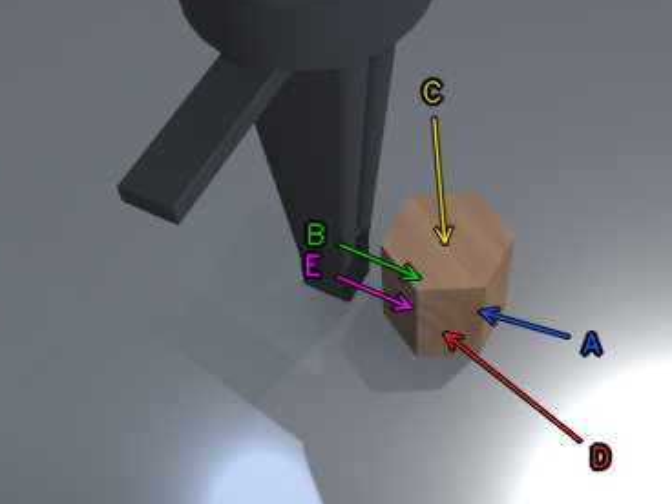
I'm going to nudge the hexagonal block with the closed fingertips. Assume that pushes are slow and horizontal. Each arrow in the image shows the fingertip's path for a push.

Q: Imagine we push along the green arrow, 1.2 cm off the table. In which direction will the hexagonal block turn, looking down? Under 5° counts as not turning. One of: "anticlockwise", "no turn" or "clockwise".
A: no turn
